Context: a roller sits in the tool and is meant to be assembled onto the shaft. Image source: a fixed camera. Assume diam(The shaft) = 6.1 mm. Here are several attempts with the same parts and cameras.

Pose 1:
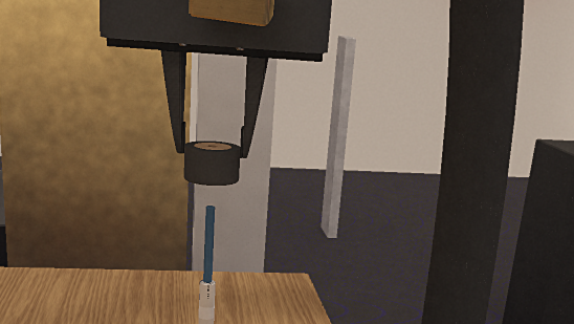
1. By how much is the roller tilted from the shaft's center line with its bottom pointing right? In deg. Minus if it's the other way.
0

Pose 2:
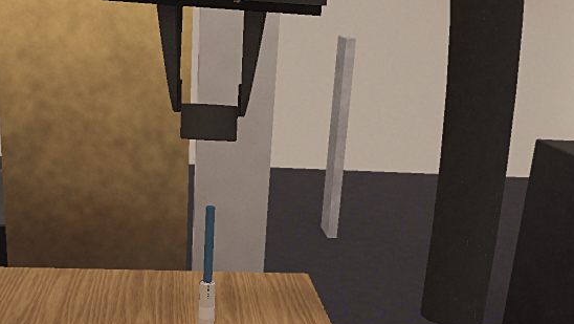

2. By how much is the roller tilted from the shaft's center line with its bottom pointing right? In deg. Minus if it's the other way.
0

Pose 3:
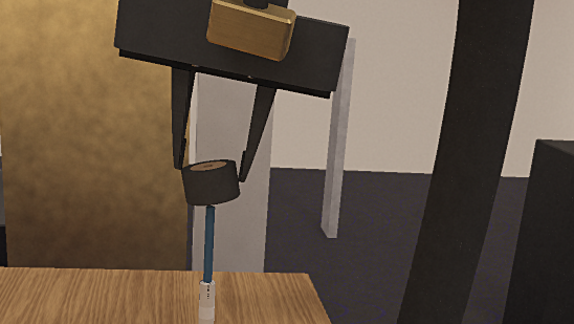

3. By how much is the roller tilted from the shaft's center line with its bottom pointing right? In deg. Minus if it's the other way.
+11

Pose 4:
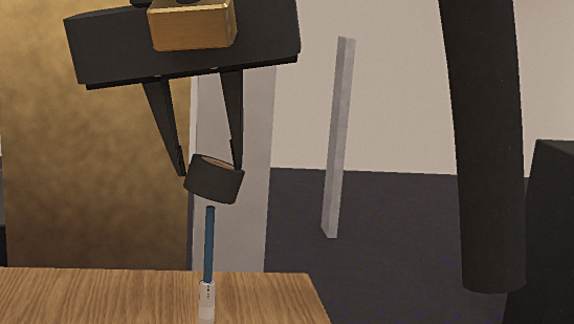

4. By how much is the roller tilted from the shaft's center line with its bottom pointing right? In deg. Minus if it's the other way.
-16

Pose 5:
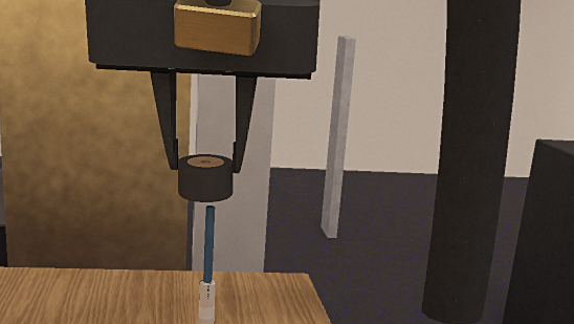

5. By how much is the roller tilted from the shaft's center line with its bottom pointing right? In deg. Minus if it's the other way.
+2

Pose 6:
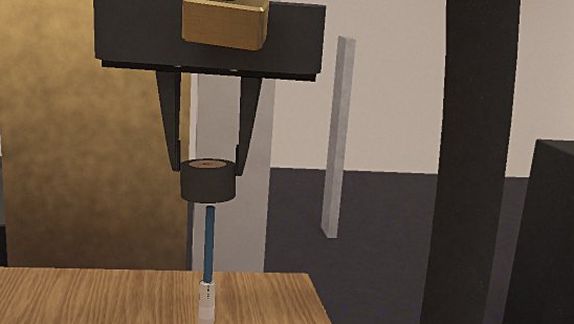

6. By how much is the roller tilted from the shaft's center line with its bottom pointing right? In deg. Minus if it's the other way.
+3
